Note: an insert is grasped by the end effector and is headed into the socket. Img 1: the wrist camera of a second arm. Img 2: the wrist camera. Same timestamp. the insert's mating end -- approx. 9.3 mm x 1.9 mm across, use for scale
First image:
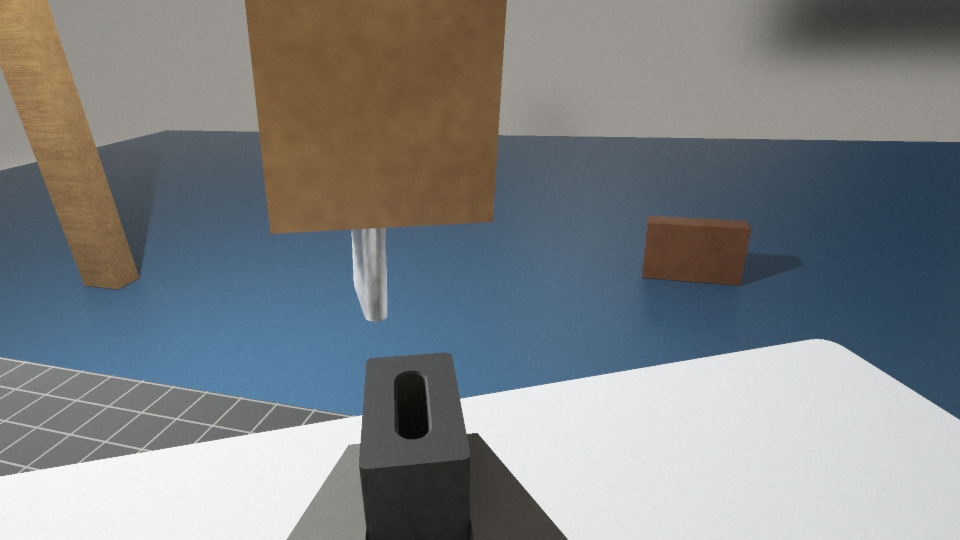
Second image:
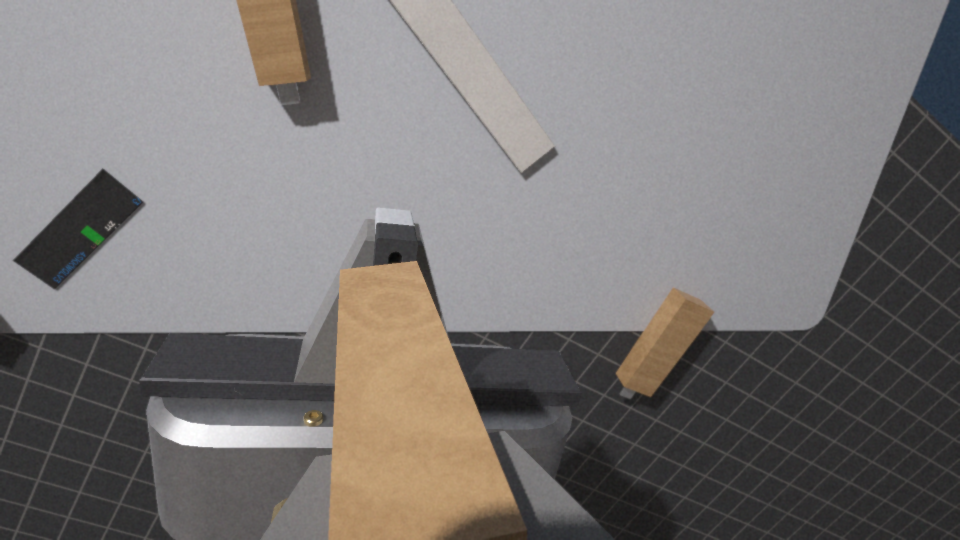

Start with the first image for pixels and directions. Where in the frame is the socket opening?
[412, 401]
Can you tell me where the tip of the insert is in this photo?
[369, 300]
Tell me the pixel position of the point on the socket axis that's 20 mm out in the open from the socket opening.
[401, 212]
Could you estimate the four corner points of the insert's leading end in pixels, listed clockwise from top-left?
[353, 284], [372, 283], [388, 319], [366, 322]
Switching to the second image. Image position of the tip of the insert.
[381, 294]
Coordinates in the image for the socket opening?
[394, 272]
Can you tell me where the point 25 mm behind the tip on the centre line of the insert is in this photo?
[390, 350]
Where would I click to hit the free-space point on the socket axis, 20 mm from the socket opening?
[397, 312]
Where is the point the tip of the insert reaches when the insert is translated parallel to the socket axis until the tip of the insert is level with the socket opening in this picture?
[380, 272]
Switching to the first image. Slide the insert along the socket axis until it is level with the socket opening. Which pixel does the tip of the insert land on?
[379, 405]
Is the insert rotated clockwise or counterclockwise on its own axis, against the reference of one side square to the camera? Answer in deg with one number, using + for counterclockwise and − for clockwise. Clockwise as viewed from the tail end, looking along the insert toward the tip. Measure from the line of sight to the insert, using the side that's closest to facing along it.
8
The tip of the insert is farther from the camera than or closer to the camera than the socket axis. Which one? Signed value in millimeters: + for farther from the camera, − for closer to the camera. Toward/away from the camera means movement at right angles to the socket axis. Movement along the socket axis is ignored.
0.0
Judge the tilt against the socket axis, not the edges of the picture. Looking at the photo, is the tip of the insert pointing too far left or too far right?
It's pointing too far left.
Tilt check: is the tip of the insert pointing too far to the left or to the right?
left
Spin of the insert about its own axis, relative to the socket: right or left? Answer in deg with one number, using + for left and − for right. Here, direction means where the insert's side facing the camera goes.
-11
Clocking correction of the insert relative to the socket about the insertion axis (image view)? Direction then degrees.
CW 11 deg
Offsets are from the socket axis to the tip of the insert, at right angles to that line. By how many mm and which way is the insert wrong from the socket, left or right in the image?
3.3 mm left
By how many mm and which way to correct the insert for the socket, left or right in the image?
3.3 mm right
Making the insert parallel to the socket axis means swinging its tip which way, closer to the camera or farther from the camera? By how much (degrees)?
4 degrees farther
